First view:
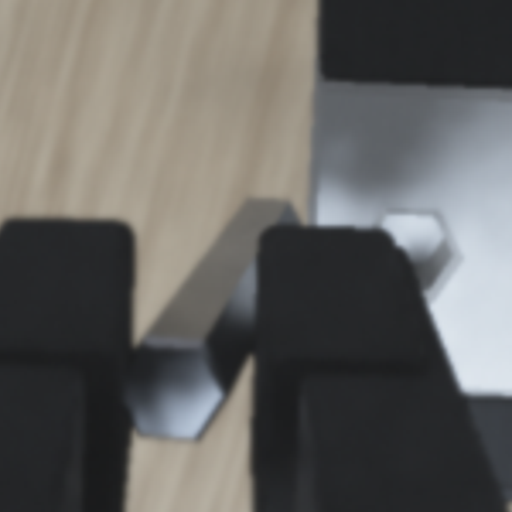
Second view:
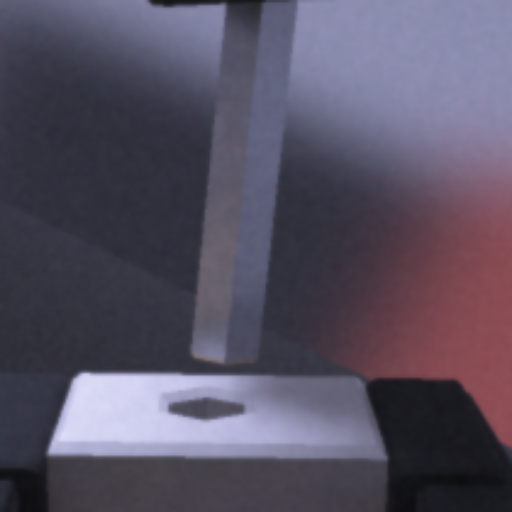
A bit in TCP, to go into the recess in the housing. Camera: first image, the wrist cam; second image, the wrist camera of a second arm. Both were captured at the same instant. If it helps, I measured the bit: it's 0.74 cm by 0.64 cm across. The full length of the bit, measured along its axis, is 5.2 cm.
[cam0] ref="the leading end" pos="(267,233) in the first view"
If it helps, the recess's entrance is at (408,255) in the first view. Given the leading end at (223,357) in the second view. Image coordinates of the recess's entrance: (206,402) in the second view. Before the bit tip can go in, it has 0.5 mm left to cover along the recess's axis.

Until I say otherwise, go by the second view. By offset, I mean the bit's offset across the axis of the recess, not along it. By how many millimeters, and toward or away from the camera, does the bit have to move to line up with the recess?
12.4 mm toward the camera.

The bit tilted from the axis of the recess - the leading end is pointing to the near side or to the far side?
Near side

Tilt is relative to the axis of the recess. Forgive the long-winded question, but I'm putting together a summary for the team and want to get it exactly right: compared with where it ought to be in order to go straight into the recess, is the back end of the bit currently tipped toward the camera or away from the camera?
Away

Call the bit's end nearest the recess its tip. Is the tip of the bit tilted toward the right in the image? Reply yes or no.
no

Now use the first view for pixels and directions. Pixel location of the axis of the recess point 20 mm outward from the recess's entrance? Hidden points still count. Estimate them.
(418,330)

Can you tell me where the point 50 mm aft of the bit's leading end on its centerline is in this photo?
(175,382)

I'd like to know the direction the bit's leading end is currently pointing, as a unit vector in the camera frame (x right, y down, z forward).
[0.13, -0.19, 0.97]

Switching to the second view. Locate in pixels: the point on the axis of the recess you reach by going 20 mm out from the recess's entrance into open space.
(208,178)

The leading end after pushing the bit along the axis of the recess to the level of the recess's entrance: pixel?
(223,362)

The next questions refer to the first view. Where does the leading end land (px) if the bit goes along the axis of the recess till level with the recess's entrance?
(267,232)

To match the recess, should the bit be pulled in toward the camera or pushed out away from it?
Pushed out

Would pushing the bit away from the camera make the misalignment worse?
No
